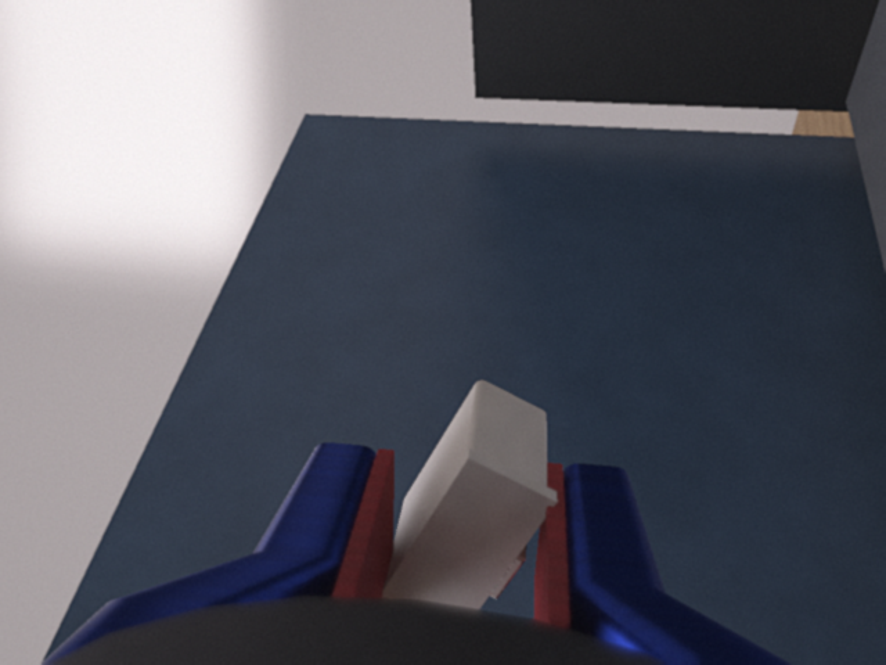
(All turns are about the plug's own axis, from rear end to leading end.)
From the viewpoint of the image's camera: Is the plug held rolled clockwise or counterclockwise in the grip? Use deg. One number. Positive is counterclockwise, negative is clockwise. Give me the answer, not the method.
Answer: -25
